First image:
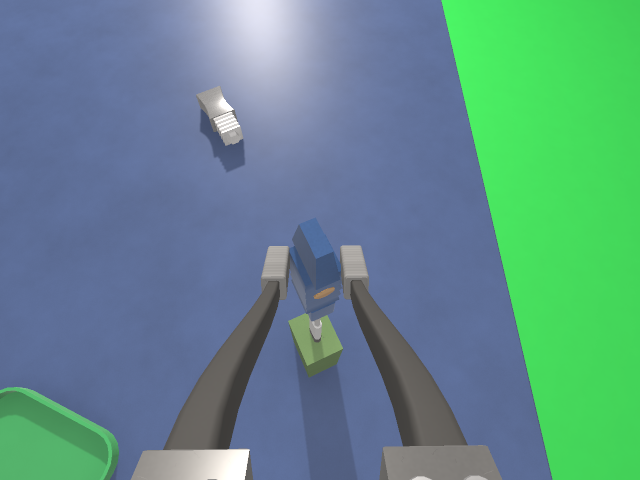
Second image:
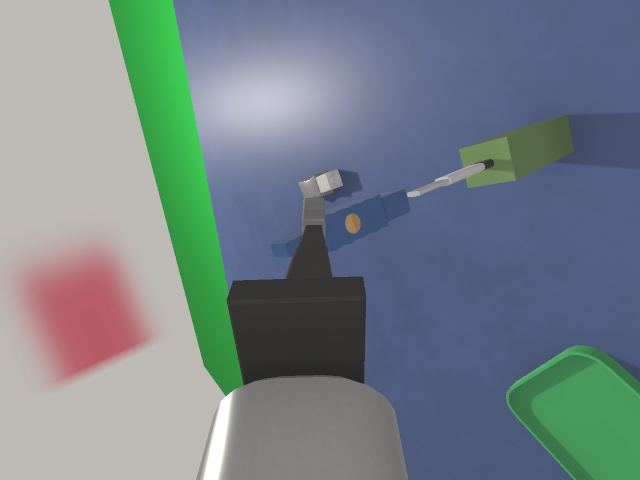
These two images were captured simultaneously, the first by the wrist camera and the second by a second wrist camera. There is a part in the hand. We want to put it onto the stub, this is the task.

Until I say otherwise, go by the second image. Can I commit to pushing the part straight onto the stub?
Yes. It's lined up and straight, so guide it straight on.
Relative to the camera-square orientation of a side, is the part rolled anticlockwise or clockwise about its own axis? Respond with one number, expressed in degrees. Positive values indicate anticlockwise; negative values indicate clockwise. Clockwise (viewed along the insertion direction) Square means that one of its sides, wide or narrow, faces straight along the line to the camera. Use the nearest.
-10
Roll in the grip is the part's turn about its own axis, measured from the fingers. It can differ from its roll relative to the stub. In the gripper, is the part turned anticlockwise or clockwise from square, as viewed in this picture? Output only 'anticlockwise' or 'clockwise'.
anticlockwise
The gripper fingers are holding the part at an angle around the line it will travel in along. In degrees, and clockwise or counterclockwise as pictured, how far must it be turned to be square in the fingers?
24 degrees, clockwise
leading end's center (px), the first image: (315, 300)
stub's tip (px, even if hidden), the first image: (315, 307)
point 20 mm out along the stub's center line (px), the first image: (315, 296)
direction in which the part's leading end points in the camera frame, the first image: [-0.02, 0.42, 0.91]
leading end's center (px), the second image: (395, 202)
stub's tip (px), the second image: (413, 194)
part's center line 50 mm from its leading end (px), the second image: (317, 234)
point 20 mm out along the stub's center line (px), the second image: (387, 204)
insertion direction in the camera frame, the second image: [0.78, -0.33, 0.54]
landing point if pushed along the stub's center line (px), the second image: (413, 194)
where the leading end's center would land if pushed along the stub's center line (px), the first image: (314, 307)
